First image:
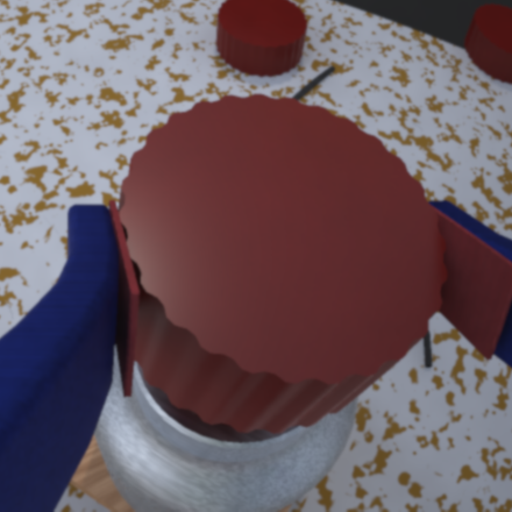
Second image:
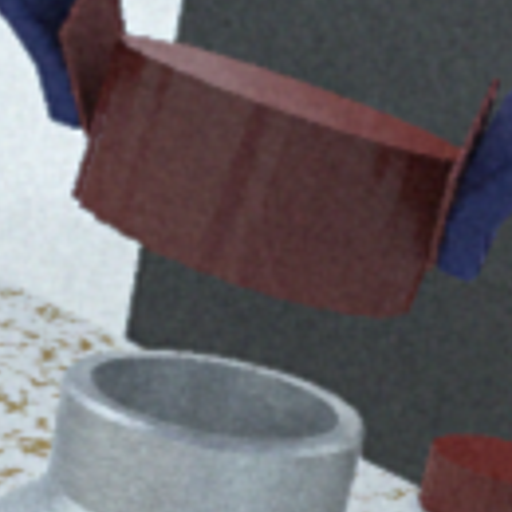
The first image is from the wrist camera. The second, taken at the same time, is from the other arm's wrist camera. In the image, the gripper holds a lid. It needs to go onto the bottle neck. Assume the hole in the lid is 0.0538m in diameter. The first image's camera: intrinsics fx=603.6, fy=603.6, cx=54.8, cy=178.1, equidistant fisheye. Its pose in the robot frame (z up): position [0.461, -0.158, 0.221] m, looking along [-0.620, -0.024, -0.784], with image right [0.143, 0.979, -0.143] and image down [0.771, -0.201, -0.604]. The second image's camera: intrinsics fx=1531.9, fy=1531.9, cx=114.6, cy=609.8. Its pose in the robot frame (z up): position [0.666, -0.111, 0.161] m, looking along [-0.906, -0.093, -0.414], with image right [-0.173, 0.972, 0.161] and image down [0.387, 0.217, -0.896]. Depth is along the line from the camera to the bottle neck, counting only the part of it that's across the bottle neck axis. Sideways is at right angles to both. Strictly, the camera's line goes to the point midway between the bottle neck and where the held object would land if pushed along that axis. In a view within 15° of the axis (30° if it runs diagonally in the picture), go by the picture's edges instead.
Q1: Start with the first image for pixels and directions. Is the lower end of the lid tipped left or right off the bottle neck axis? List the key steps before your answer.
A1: Lower end at [255, 290]
20 mm back along its center line: [286, 232]
If it were straight, that would be at [271, 237]
The difference has a component of 13.4 px right
At about 5.78 px/mm, that's 13.4 / 5.78 = 2.3 mm
Its top leans asin(2.3 / 20) = 7° that way, so its lower end points left
Answer: left
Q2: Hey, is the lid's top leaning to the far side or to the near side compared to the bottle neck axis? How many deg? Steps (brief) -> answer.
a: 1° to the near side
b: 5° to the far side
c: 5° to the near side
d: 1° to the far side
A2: Lower end at [255, 290]
20 mm back along its center line: [286, 232]
If it were straight, that would be at [271, 237]
The difference has a component of 8.8 px to the far side
At about 4.94 px/mm, that's 8.8 / 4.94 = 1.8 mm
Its top leans asin(1.8 / 20) = 5° that way, so its lower end points to the near side
Answer: b
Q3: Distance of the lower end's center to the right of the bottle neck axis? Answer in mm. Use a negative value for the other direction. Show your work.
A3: Lower end at [255, 290], bottle neck at [241, 337]
Gap along the axis ≈ 25.2 mm
Pushed straight on, it lands at [239, 338]
Its miss has a component of 1.2 px left
Scale that way ≈ 4.21 px/mm
Offset = 1.2 / 4.21 = 0.3 mm
Answer: -0.3
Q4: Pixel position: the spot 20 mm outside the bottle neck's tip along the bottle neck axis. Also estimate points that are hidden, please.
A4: [253, 301]
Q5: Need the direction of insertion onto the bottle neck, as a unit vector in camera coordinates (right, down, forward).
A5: [0.14, 0.60, 0.78]
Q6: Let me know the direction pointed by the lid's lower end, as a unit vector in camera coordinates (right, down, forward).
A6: [0.00, 0.63, 0.77]
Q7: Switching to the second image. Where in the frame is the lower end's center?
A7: [241, 247]
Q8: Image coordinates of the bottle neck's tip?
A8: [214, 395]
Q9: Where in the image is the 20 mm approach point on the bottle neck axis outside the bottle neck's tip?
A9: [237, 279]
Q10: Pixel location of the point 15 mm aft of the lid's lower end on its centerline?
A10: [273, 157]
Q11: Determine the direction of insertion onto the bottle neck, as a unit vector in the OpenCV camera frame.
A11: [-0.16, 0.90, 0.41]
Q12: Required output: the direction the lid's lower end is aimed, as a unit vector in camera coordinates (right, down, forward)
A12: [-0.30, 0.86, 0.41]
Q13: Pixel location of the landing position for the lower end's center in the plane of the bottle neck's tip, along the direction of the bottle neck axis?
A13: [212, 394]
